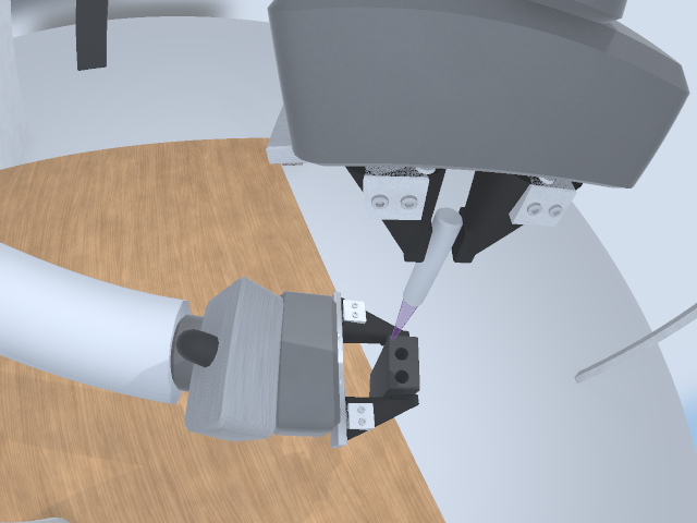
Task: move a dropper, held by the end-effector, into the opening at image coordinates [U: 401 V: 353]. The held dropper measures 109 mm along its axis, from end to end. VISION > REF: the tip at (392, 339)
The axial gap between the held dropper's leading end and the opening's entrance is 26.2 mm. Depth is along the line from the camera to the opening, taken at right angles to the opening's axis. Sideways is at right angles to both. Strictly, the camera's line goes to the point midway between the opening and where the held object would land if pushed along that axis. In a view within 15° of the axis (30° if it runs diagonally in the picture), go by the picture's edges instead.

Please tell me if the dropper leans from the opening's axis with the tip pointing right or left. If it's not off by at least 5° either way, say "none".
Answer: none
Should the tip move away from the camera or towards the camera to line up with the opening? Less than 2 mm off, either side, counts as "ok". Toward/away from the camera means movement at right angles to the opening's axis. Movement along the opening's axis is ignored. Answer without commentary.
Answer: Away
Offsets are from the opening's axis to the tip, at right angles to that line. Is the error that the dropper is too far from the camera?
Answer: No
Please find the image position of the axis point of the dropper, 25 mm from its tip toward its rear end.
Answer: (401, 321)
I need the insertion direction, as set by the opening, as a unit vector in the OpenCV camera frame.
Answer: [-0.09, 0.63, 0.77]
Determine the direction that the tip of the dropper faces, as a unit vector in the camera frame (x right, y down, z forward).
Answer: [-0.10, 0.62, 0.78]
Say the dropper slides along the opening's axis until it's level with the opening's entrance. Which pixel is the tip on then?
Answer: (384, 354)
